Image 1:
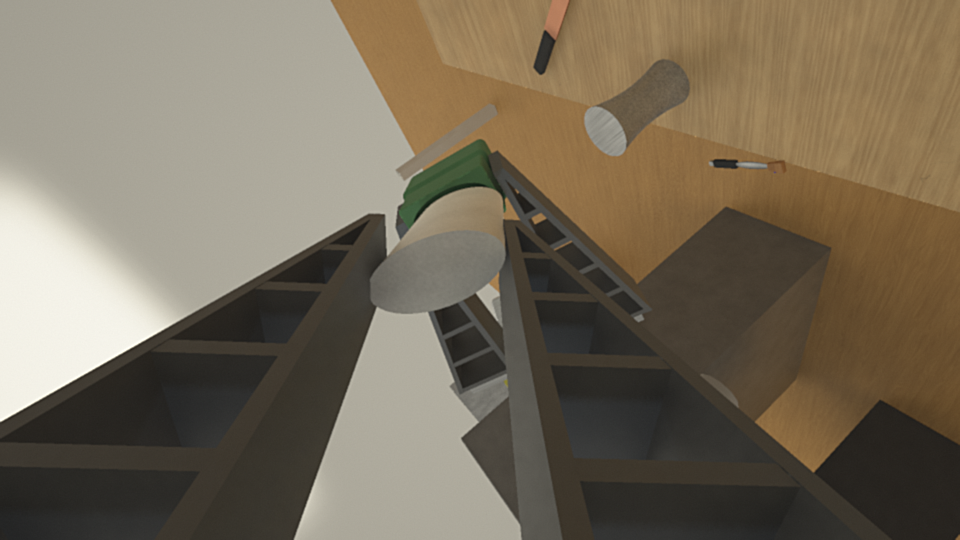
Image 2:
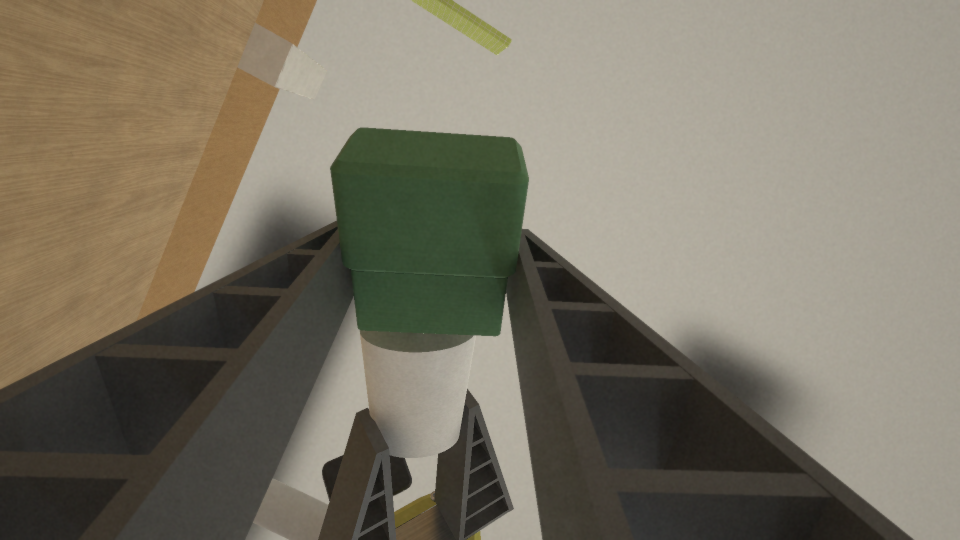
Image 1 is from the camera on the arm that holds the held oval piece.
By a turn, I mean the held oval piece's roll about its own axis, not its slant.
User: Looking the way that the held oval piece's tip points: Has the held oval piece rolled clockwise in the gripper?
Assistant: no

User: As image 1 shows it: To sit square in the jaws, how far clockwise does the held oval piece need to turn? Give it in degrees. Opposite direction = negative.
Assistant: 25.3

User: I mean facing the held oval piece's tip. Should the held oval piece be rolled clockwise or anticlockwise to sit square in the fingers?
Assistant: anticlockwise

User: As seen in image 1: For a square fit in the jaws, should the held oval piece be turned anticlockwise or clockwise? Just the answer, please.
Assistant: clockwise
